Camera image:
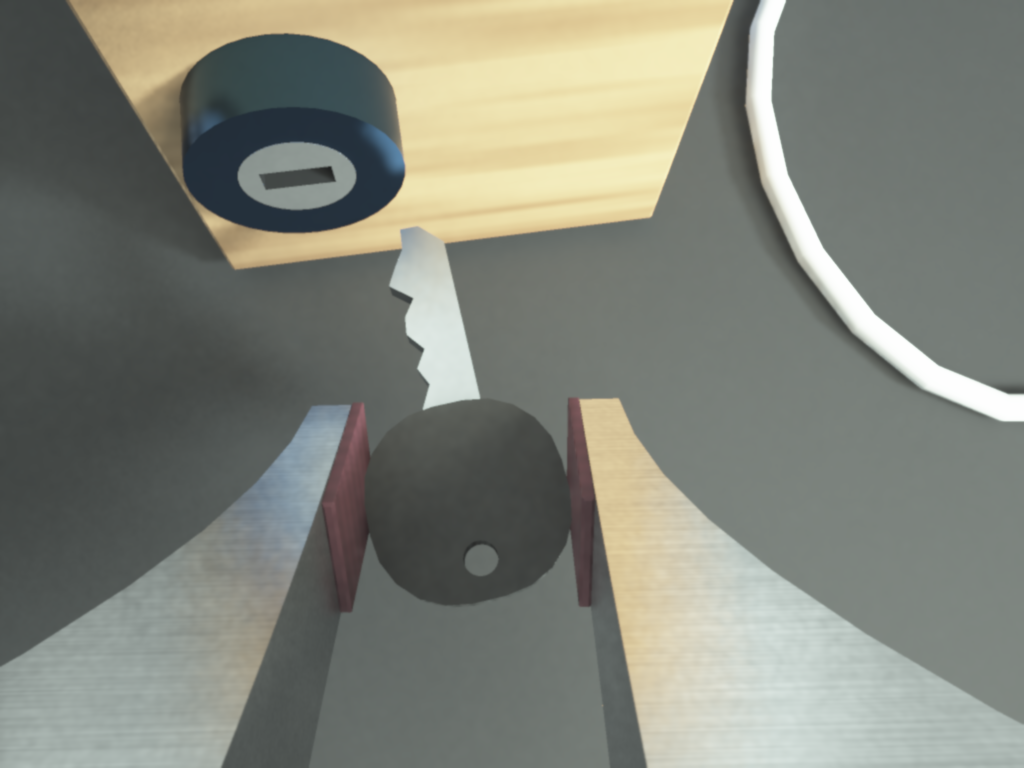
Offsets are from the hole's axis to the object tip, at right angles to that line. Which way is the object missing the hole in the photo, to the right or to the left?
It's missing it to the right.
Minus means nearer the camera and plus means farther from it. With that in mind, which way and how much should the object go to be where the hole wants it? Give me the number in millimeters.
-8 mm
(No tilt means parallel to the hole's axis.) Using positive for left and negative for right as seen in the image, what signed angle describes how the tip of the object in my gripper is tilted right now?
3.9°
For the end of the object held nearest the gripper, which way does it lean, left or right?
right
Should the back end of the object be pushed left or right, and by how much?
Left, 3.9°
